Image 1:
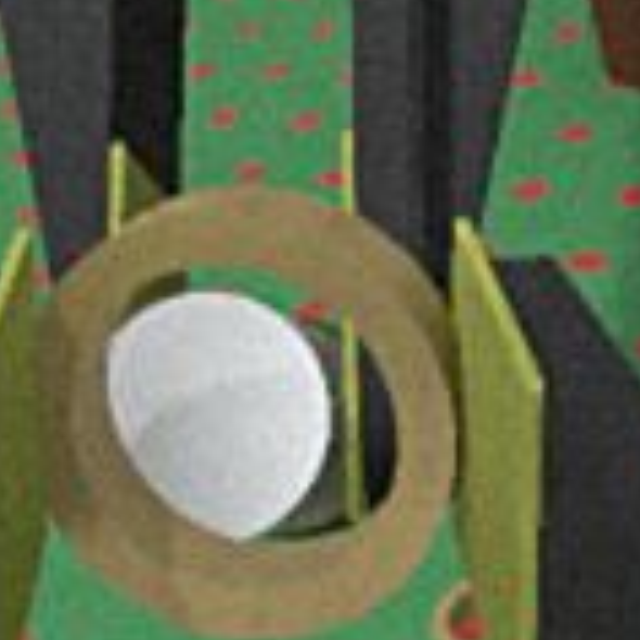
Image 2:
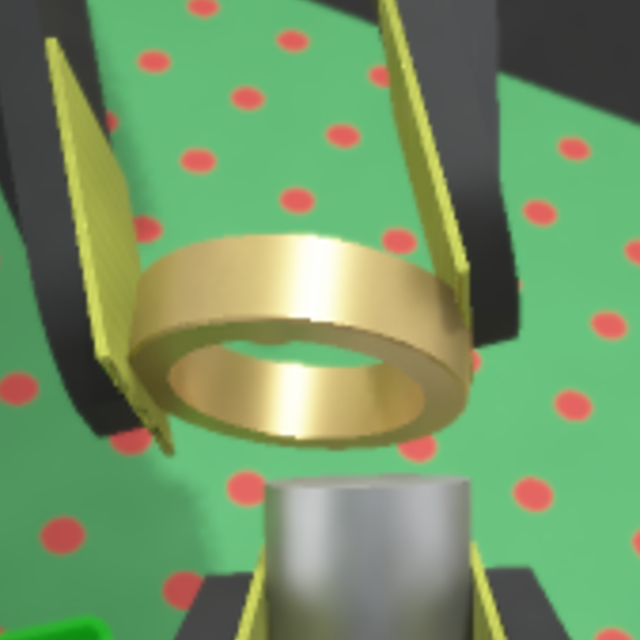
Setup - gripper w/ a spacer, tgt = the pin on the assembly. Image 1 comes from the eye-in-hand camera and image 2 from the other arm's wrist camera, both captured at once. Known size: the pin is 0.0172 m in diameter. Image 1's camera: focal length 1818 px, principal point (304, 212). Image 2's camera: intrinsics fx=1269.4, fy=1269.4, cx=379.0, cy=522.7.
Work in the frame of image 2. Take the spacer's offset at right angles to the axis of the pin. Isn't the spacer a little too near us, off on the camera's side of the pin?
Yes
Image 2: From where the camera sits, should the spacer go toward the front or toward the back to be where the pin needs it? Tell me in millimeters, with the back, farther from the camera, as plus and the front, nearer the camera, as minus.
+0.9 mm
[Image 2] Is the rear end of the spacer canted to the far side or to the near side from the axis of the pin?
Far side
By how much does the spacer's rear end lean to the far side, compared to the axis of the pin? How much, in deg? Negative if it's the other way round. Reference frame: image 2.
21.3
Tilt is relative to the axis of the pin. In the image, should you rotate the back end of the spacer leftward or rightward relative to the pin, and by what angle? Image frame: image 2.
Leftward, 6.1°
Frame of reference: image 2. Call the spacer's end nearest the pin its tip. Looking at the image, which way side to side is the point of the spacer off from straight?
Left
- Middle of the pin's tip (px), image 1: (204, 417)
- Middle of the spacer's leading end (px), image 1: (260, 394)
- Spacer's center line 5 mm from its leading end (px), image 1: (238, 421)
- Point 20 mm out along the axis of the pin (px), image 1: (123, 407)
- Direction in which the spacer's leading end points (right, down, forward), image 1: [0.25, -0.24, 0.94]
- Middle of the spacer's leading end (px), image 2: (297, 393)
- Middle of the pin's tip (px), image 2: (366, 480)
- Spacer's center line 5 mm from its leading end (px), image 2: (303, 336)
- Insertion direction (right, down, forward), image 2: [0.02, 1.00, 0.10]
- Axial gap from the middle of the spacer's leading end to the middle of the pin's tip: 7.2 mm
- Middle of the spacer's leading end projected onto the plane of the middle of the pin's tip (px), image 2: (299, 482)
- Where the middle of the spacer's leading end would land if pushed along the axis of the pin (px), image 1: (282, 398)
